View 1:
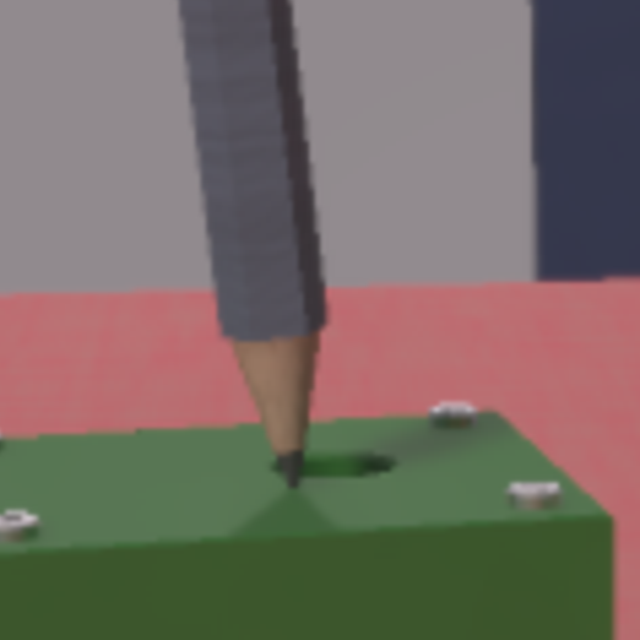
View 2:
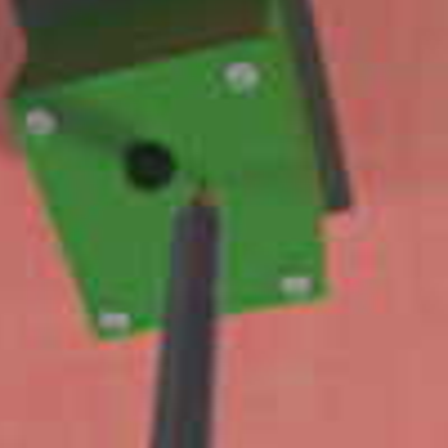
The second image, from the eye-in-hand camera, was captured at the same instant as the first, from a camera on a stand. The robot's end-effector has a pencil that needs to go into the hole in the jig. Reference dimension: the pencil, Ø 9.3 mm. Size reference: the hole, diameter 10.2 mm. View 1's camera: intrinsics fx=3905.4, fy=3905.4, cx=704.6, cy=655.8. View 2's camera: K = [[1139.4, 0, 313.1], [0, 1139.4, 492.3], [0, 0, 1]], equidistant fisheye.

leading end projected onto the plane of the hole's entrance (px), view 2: [203, 180]
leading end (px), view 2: [203, 180]
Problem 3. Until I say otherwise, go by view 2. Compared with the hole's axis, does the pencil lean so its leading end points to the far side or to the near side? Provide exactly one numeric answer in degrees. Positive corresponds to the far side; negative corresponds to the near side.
-5
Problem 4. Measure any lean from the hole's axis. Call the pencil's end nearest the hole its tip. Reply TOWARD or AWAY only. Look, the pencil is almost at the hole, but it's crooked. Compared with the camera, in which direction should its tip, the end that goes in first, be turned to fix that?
AWAY
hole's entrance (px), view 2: [147, 167]
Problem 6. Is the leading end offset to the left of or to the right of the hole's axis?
right
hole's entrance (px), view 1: [333, 465]
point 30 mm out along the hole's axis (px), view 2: [129, 254]
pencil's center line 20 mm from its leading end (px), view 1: [265, 255]
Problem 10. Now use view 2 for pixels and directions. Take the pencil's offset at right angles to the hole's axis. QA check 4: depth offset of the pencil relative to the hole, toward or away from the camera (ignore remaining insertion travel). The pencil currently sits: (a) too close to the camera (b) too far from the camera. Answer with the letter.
b
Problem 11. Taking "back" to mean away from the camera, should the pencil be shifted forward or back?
forward
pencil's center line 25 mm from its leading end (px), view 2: [196, 264]
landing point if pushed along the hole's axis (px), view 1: [293, 489]
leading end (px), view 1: [293, 486]
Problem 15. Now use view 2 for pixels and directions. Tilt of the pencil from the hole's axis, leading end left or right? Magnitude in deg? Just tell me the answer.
left, 1 degree
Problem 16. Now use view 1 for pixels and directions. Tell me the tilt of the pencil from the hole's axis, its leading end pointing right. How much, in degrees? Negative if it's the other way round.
5
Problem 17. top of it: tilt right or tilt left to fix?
right
